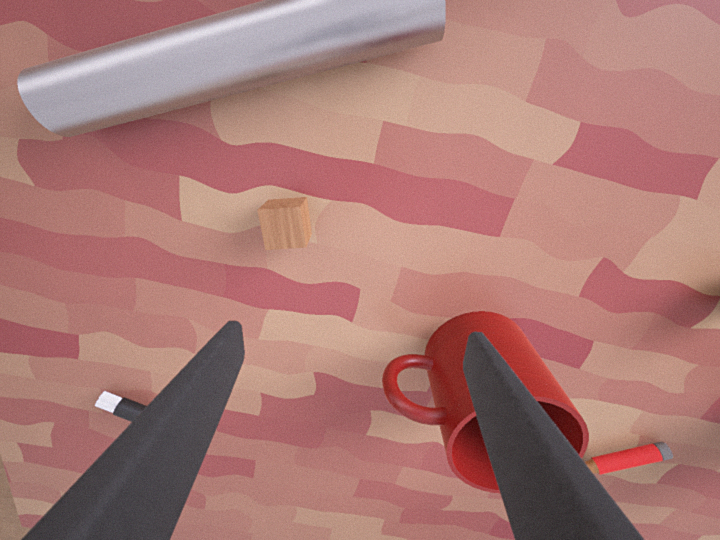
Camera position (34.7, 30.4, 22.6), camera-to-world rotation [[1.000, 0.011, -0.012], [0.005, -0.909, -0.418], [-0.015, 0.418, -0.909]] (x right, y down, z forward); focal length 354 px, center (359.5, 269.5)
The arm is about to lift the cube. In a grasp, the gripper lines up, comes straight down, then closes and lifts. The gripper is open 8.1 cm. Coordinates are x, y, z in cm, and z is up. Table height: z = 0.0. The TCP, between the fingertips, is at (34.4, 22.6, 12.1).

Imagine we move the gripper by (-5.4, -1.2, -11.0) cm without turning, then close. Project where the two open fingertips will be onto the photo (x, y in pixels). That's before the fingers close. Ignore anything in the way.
(216, 254) and (338, 260)

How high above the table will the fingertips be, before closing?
1.1 cm

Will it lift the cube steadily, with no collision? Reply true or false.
false
